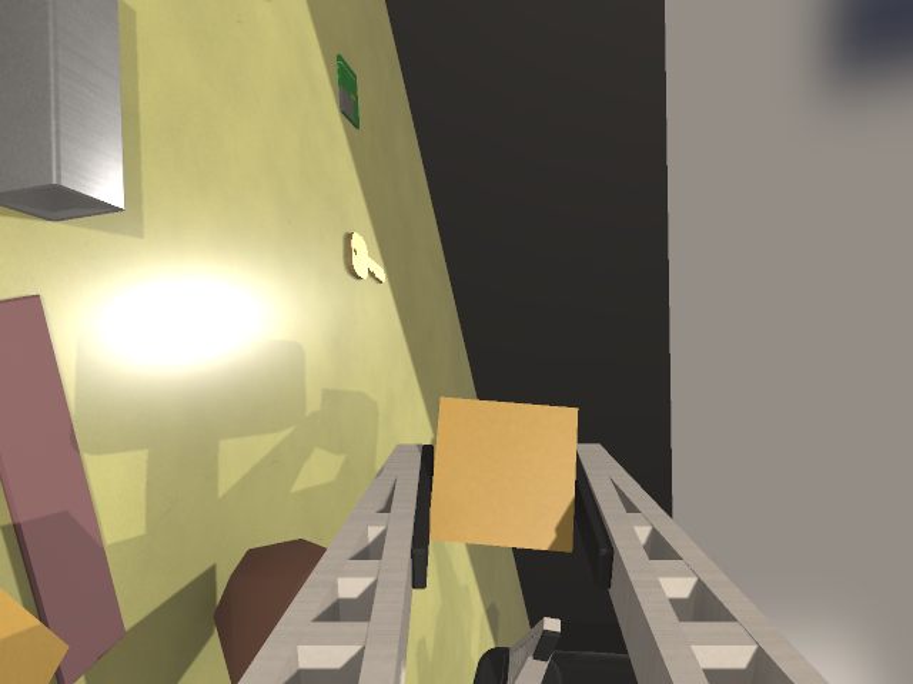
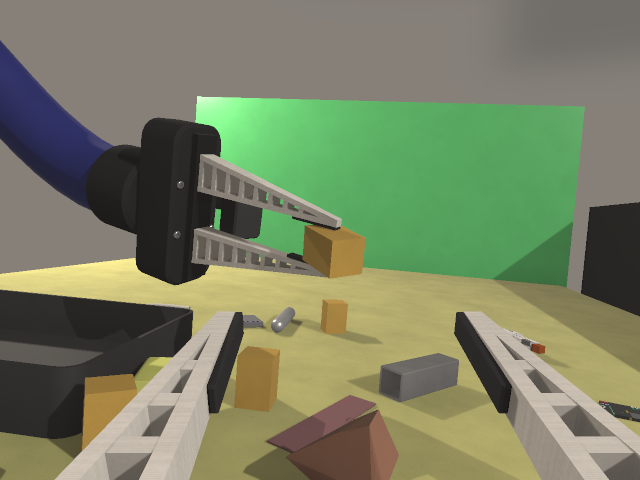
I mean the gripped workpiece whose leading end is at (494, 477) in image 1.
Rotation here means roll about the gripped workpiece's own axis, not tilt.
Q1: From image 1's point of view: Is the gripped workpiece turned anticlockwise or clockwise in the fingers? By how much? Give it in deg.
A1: 5 degrees clockwise
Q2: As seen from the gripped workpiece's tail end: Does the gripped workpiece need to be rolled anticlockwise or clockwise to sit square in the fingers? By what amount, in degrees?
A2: 5 degrees anticlockwise
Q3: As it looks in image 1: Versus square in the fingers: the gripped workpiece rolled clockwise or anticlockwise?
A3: clockwise
